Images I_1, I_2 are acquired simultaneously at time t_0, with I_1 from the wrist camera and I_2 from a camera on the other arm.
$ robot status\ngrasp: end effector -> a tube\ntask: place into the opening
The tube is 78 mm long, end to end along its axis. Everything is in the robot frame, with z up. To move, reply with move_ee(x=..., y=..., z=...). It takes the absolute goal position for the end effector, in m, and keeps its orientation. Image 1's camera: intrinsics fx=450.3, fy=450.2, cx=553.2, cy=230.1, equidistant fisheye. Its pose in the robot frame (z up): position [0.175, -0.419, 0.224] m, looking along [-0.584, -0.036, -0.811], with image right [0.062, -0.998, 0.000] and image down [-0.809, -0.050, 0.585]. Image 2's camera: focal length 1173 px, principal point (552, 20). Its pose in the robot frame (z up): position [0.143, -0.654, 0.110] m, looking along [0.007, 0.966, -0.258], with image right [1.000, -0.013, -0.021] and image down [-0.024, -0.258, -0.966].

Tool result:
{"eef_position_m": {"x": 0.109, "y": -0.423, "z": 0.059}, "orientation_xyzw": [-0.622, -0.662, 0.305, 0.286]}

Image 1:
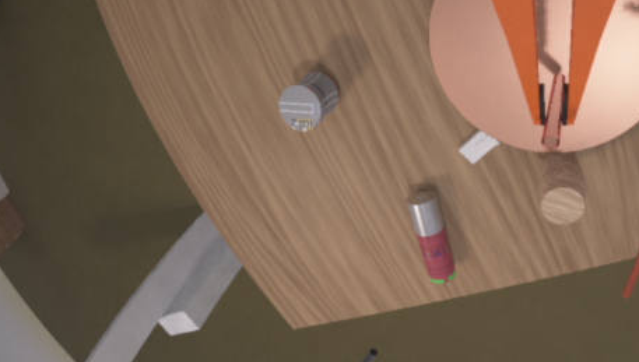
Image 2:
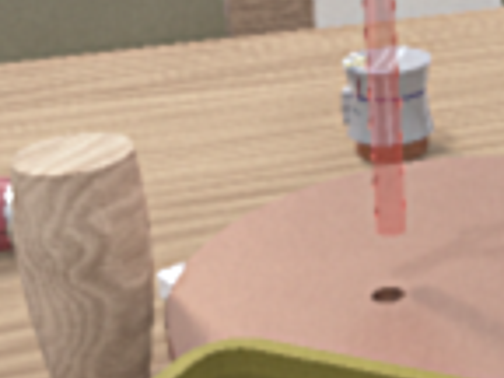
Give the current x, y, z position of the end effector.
{"x": 0.109, "y": -0.423, "z": 0.059}
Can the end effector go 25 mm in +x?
move_ee(x=0.134, y=-0.423, z=0.059)
